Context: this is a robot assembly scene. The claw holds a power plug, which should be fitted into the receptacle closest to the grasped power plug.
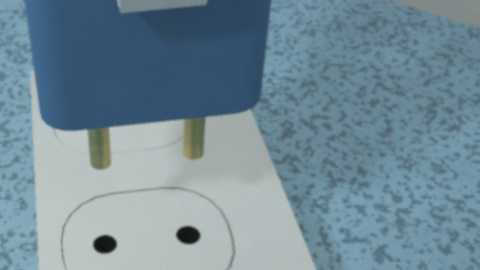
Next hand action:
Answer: It's lined up and straight, so push it straight in.
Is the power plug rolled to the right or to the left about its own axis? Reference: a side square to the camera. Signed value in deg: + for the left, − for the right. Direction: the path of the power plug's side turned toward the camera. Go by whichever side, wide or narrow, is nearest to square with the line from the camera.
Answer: -8.0
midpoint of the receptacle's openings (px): (146, 239)
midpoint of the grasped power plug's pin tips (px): (147, 159)
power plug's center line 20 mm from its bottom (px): (145, 82)
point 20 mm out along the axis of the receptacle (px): (145, 177)
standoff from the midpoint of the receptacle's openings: 25.3 mm
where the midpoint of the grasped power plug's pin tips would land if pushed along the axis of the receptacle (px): (148, 239)
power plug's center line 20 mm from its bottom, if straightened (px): (145, 82)
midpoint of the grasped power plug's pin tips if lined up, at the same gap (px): (145, 159)
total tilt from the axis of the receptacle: 0.1 degrees
